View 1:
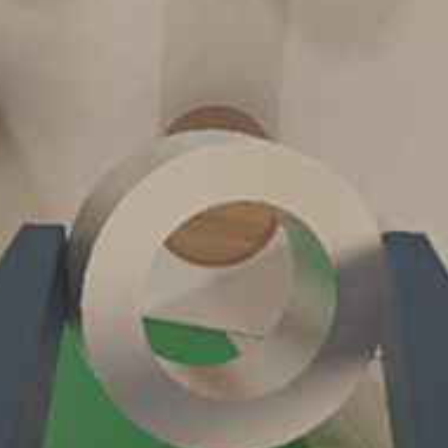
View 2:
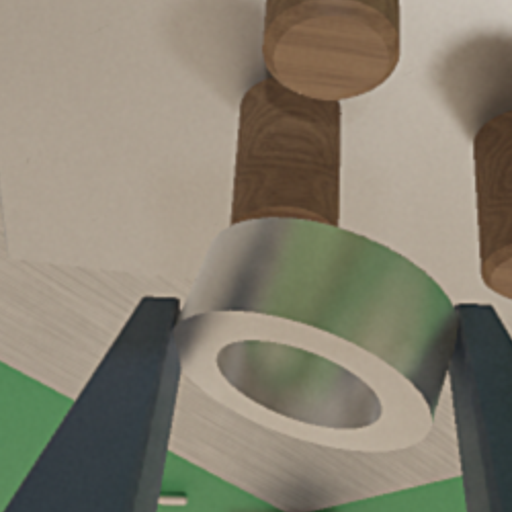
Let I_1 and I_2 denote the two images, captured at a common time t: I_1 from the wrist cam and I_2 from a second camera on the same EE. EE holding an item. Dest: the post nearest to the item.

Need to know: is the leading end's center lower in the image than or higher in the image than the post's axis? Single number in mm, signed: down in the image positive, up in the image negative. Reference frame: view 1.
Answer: 0.0
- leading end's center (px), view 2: [331, 297]

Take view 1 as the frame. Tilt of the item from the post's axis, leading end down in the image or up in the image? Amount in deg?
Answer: 2.9° down
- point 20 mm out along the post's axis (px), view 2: [328, 152]
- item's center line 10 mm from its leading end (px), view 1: [228, 292]

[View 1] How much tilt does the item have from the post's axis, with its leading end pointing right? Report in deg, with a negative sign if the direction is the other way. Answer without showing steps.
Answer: -16.4

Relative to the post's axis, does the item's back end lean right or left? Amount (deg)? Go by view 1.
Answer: 16.4° right
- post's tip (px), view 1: [214, 203]
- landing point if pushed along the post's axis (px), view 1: [208, 203]
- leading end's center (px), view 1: [205, 276]
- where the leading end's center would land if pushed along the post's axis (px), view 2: [336, 60]
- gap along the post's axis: 47.2 mm
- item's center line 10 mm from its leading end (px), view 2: [309, 355]
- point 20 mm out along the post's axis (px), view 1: [213, 230]
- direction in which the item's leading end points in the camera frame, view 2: [0.32, -0.84, 0.44]
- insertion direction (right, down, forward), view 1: [0.02, -0.24, 0.97]
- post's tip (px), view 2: [331, 60]

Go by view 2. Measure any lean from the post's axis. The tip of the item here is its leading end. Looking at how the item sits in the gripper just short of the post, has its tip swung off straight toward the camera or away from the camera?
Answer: Its tip has swung 3.2° toward the camera.

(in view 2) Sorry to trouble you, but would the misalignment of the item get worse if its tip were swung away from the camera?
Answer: No
